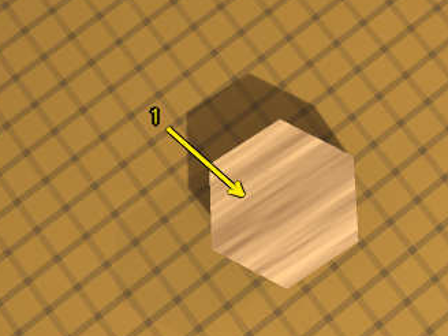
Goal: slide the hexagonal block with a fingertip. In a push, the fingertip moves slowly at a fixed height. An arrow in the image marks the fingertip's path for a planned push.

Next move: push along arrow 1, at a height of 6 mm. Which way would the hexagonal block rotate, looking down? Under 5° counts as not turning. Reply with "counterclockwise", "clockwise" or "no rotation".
counterclockwise
